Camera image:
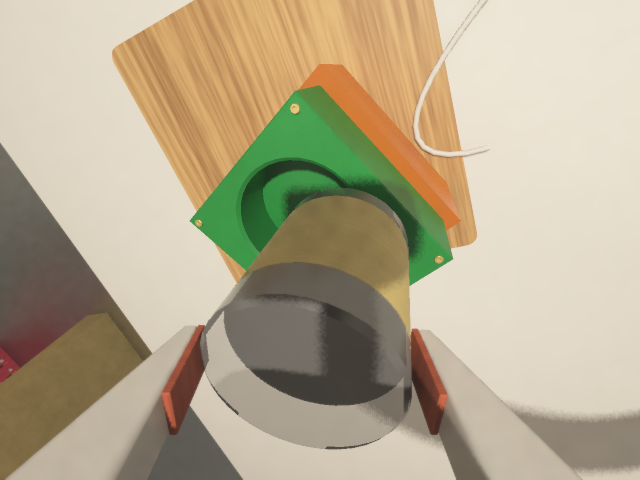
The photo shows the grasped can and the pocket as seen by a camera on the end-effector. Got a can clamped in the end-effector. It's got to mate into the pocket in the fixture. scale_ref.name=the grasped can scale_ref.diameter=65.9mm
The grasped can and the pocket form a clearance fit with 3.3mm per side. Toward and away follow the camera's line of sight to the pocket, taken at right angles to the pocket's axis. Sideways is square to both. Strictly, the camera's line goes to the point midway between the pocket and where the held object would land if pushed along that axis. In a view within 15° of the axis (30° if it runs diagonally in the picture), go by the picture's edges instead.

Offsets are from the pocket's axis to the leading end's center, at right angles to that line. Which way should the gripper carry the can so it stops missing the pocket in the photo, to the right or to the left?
It should carry it to the left.

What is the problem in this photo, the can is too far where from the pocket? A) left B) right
B
